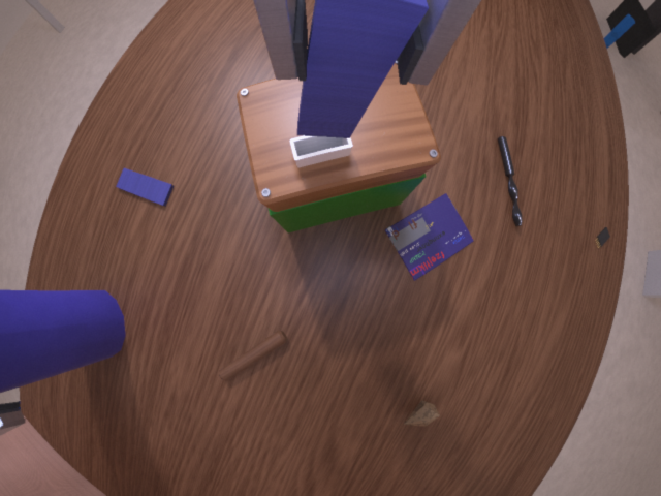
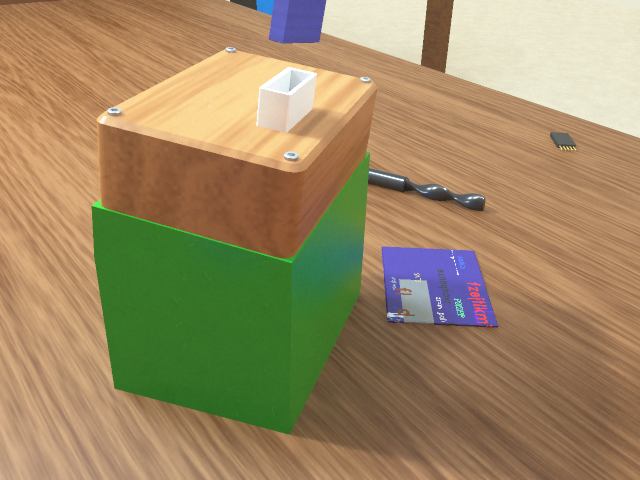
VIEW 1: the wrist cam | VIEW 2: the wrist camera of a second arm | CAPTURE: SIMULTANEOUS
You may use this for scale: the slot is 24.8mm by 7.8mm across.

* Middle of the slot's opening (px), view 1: (321, 142)
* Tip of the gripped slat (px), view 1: (323, 131)
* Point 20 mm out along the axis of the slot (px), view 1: (320, 125)
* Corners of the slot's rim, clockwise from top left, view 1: (293, 141), (344, 129), (348, 144), (297, 156)
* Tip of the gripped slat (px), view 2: (294, 41)
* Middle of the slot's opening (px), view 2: (289, 80)
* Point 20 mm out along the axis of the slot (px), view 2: (295, 20)
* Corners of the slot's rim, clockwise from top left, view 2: (265, 87), (291, 69), (311, 73), (287, 92)
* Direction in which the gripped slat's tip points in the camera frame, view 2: [-0.17, 0.91, 0.39]
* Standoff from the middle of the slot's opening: 13 mm
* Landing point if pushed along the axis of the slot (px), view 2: (290, 79)
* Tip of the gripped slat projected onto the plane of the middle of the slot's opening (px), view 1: (323, 142)
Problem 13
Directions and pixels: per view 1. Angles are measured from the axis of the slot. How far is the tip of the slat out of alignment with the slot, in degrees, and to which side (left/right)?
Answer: 8 degrees, left
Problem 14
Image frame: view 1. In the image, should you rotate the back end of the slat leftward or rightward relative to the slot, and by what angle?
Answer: Leftward, 8°
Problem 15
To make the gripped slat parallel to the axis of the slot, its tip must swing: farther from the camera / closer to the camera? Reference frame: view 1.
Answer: Farther
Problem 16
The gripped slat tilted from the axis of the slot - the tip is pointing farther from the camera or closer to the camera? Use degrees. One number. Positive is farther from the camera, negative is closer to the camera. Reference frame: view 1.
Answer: -2
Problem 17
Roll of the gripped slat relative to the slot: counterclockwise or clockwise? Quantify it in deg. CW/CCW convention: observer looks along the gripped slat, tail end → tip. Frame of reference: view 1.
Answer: Clockwise, 15°
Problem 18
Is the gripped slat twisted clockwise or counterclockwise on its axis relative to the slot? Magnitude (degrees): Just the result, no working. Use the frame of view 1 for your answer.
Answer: Clockwise, 15°
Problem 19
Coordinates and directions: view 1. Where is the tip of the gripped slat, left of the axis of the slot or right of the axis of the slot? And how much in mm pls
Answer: Right, 1 mm
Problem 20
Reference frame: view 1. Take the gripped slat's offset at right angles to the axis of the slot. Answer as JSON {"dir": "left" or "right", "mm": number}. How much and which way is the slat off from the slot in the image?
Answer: {"dir": "right", "mm": 1}
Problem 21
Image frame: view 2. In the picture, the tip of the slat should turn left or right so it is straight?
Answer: right
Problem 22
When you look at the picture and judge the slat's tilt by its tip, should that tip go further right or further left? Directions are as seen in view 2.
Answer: The tip should go further right.
